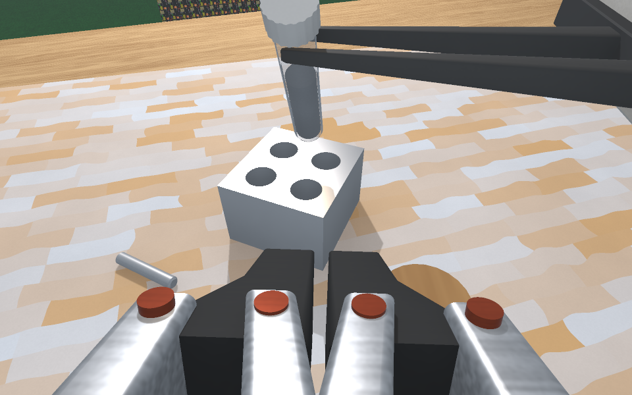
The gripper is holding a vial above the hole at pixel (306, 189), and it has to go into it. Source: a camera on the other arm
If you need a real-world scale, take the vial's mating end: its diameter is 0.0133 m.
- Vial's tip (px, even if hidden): (308, 129)
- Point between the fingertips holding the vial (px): (287, 43)
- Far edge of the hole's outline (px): (306, 179)
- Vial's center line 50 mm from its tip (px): (297, 57)
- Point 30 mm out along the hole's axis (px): (304, 133)
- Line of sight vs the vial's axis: 29 deg
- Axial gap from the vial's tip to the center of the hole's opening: 19.4 mm
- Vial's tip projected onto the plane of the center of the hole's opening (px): (309, 163)
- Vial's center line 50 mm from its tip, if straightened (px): (305, 14)

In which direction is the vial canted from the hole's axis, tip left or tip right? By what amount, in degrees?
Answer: Right, 4 deg

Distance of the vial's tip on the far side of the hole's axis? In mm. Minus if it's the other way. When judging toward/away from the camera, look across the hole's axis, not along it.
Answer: 19.4

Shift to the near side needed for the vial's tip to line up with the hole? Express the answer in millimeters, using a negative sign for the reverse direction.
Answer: 19.4

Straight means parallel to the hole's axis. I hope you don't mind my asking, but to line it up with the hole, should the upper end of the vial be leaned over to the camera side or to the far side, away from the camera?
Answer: Far side
